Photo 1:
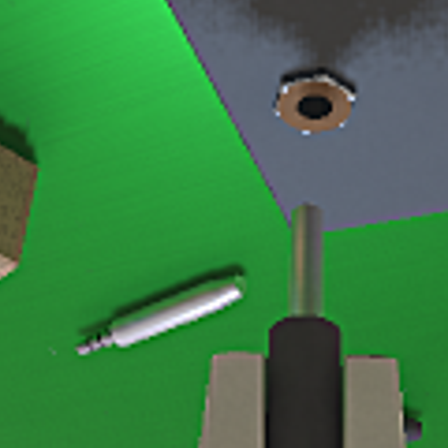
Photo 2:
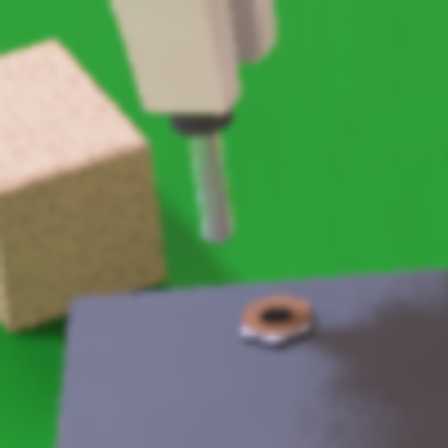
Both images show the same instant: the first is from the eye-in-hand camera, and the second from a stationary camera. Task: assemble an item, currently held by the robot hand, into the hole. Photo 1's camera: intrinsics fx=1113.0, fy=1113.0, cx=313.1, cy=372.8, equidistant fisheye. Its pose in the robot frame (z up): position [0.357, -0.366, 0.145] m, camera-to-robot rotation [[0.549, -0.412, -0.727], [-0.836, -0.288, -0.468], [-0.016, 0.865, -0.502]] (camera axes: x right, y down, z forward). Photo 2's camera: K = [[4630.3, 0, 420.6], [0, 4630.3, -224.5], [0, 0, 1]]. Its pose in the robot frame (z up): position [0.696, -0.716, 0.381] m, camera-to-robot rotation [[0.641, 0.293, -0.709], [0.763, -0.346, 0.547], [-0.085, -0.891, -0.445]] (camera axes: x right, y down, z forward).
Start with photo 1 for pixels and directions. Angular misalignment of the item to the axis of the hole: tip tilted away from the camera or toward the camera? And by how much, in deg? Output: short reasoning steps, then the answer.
Tip at [307, 210]
30 mm back along its center line: [303, 427]
If it were straight, that would be at [302, 424]
The difference has a component of 2.4 px away from the camera
At about 4.17 px/mm, that's 2.4 / 4.17 = 0.6 mm
Its tail end leans asin(0.6 / 30) = 1° that way, so its tip points toward the camera
Final answer: toward, 1°

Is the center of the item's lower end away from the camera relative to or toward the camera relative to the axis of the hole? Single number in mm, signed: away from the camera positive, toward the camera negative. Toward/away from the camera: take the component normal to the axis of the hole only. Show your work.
Photo 1: tip at [307, 210], hole at [314, 107]
Photo 2: tip at [219, 237], hole at [276, 316]
Let g be the gap along the axis, d the offset away from photo 1's camera, and s the offset to the right in photo 1
s ≈ -0.5 mm
In photo 1 it looks 12.9 mm out along the axis: 0.72 g + 0.69 d = 12.9
In photo 2 it looks -6.3 mm across the axis (right is positive): -0.92 d - 0.39 s = -6.3
Solving: g = 11.2 mm, d = 7.1 mm
Final answer: 7.1
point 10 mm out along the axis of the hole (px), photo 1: [313, 166]
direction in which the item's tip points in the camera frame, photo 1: [0.01, -0.87, 0.49]
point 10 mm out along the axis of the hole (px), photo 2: [269, 251]
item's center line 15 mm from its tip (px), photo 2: [205, 139]
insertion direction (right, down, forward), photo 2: [0.08, 0.89, 0.45]
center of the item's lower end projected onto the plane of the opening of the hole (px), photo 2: [228, 308]
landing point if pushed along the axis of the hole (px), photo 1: [309, 144]
